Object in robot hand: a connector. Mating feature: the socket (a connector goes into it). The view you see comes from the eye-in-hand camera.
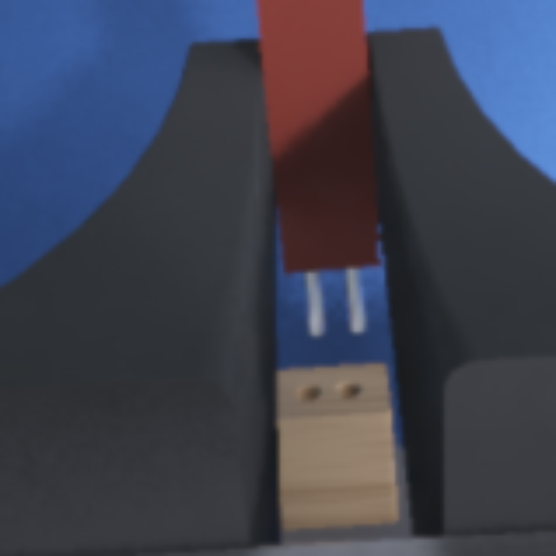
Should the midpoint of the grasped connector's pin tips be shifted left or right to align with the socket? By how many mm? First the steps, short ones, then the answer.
Tip at [337, 329], socket at [328, 391]
Gap along the axis ≈ 6.5 mm
Pushed straight in, it lands at [342, 391]
Its miss has a component of 14.2 px right
Scale that way ≈ 11.3 px/mm
Offset = 14.2 / 11.3 = 1.3 mm
Final answer: 1.3 mm left
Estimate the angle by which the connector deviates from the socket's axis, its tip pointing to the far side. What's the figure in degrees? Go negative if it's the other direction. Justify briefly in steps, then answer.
If it were straight, the connector would be seen about 57° from end-on
It's seen about 56° from end-on
Its back end leans 57 - 56 = 1° to the near side, so its tip points to the far side
Final answer: 1
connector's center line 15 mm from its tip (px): [324, 173]
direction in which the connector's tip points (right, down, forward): [0.08, 0.92, 0.38]
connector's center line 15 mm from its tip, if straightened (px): [324, 173]
